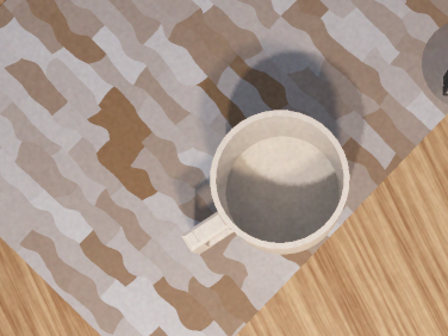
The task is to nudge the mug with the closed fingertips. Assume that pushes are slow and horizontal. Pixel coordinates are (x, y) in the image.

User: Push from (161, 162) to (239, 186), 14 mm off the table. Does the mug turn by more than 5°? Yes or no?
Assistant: No
